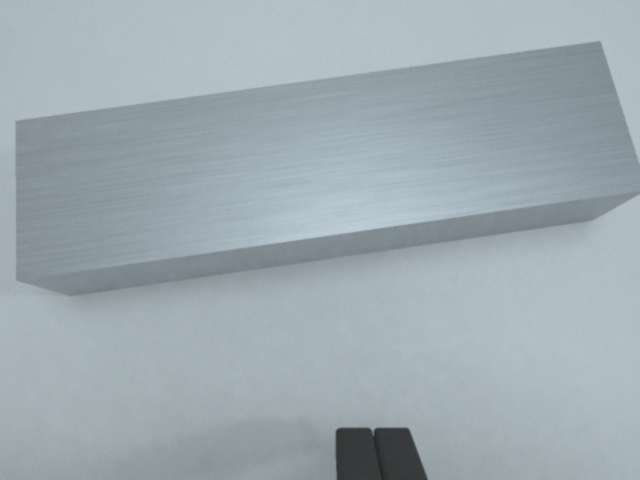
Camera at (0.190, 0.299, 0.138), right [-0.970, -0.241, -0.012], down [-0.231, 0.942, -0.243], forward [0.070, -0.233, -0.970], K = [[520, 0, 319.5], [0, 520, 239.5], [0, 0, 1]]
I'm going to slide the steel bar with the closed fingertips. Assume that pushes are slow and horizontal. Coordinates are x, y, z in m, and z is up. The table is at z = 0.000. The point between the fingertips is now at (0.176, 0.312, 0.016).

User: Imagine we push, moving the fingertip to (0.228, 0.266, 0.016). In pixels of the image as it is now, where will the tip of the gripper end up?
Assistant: (205, 195)

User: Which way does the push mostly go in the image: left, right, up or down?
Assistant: up

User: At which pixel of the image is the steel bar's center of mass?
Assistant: (324, 174)

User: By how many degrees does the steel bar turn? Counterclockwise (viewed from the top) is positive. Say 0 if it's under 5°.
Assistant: -16
